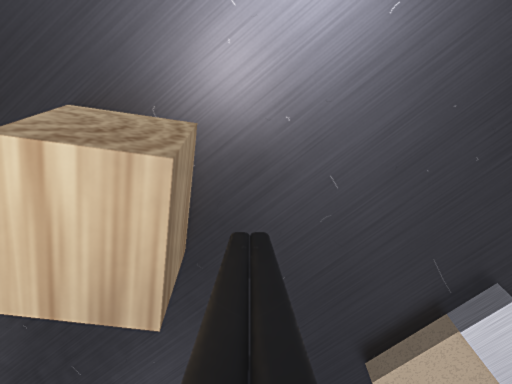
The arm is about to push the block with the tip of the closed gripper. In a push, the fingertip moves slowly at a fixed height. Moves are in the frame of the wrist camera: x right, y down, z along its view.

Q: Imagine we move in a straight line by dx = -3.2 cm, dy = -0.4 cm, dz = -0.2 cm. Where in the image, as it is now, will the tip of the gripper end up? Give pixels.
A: (148, 228)

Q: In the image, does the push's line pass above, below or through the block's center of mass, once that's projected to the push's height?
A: Through it

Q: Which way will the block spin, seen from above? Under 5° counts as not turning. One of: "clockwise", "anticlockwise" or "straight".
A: straight

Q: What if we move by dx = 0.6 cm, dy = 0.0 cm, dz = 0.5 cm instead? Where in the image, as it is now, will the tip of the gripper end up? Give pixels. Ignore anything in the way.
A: (267, 238)
